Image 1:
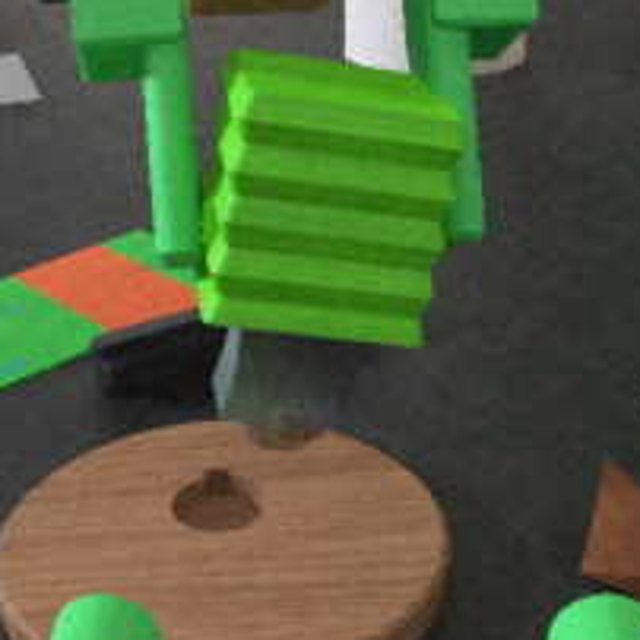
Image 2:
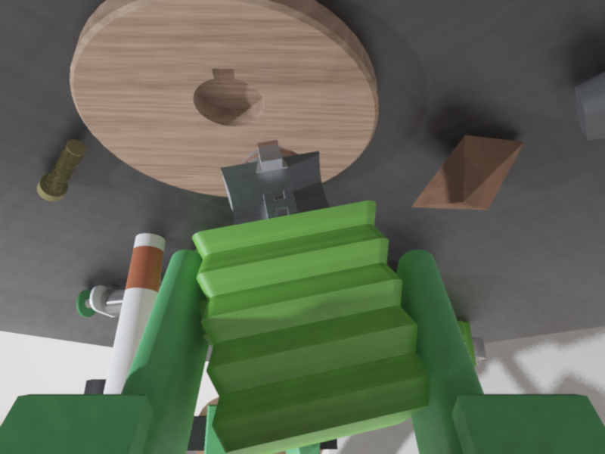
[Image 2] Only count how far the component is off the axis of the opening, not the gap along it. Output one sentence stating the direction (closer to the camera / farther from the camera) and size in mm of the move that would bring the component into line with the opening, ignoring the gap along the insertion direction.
Move it 1.9 mm closer to the camera.
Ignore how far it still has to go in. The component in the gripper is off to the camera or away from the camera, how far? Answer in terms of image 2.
Away from the camera, 1.9 mm.
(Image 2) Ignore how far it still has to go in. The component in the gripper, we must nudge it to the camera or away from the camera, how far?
To the camera, 1.9 mm.
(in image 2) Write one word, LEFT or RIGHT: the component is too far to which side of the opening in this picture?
RIGHT
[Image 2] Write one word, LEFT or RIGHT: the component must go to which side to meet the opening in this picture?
LEFT
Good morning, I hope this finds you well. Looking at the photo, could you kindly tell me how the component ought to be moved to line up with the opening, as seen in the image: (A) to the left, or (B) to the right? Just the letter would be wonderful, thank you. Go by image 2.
A
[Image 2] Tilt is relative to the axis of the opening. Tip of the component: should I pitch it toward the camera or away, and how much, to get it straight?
Toward, 5°
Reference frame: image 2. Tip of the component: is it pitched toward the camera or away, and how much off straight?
Away, 5°
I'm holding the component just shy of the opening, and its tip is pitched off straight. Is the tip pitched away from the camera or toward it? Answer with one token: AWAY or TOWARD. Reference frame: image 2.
AWAY
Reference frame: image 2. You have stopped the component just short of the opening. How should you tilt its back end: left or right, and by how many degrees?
Left, 11°
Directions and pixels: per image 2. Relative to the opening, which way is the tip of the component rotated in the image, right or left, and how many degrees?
Left, 11 degrees
